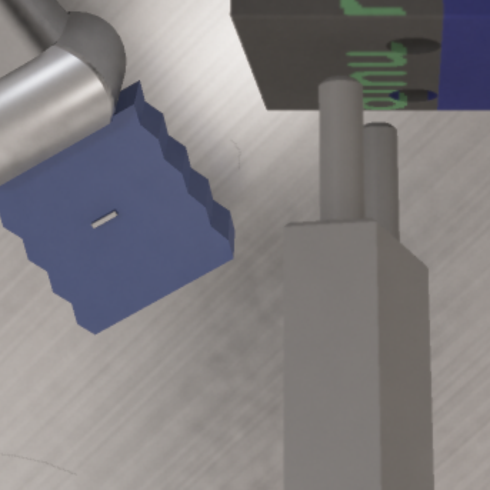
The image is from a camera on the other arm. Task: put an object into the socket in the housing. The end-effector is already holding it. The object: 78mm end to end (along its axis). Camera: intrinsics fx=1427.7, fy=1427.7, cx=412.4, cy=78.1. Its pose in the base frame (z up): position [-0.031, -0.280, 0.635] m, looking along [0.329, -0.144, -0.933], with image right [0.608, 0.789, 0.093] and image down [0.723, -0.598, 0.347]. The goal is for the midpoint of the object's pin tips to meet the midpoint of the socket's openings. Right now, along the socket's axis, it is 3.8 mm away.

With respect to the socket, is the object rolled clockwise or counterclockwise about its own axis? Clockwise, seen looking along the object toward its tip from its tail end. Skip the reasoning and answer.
counterclockwise
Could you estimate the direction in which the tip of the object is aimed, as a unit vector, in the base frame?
[-0.62, 0.52, -0.59]
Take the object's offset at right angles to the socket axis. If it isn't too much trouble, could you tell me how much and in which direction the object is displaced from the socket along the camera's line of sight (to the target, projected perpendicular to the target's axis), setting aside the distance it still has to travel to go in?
1.7 mm toward the camera
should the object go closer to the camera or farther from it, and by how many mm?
farther from the camera, 1.7 mm
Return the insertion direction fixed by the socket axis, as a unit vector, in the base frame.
[-0.60, 0.54, -0.59]
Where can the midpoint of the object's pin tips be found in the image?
(360, 104)
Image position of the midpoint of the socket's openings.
(413, 72)
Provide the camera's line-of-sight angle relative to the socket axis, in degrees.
74°
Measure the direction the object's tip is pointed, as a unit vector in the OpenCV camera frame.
[-0.02, -0.96, 0.28]
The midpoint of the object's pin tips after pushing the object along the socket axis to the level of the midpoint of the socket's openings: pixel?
(360, 67)
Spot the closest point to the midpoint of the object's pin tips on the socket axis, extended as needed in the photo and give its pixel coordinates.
(413, 108)
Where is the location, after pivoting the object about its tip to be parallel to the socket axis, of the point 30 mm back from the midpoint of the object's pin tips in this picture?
(357, 411)
